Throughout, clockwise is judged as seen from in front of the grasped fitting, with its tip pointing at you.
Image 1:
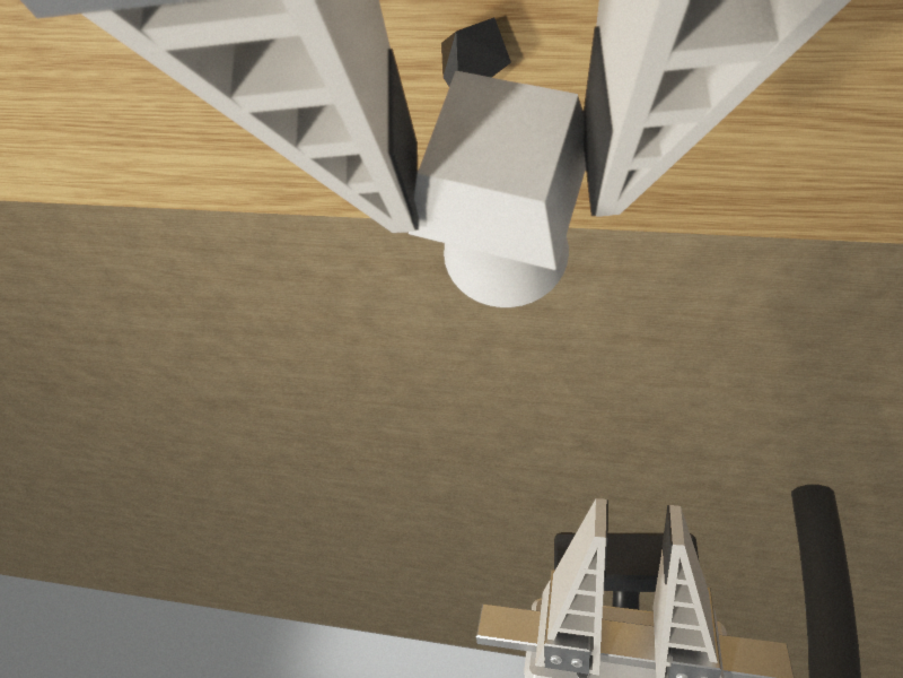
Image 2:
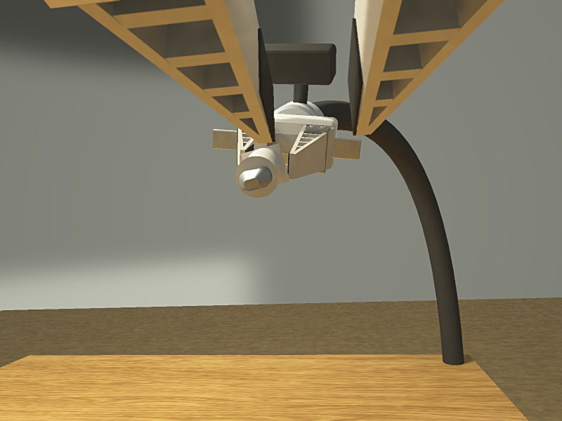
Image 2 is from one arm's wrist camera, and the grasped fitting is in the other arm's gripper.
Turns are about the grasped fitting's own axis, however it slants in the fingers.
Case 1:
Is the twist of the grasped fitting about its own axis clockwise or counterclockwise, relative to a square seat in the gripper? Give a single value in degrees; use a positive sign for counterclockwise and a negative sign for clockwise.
20

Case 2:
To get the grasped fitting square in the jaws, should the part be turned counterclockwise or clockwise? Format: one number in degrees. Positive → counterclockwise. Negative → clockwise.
-20
